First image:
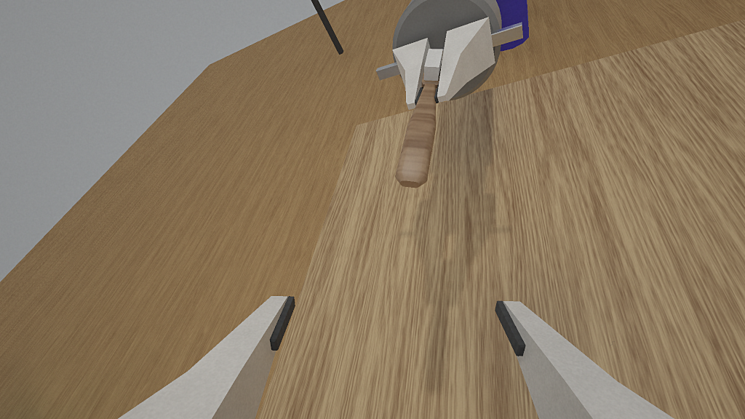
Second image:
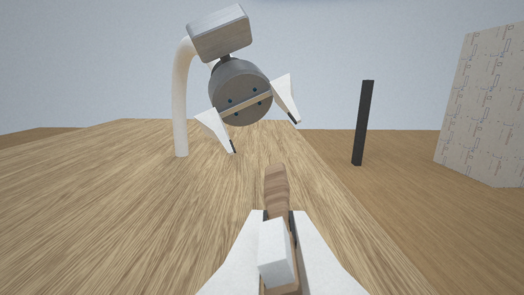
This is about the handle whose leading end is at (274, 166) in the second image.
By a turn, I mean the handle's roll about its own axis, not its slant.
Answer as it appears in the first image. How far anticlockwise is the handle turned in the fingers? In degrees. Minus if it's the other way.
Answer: -19.8
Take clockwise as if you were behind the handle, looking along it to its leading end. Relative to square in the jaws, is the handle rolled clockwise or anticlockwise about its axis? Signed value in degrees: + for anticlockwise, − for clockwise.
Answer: 19.8
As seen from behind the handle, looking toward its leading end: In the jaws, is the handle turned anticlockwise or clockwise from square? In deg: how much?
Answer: anticlockwise, 19.8 deg
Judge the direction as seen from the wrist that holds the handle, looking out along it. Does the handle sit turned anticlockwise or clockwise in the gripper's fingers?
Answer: anticlockwise
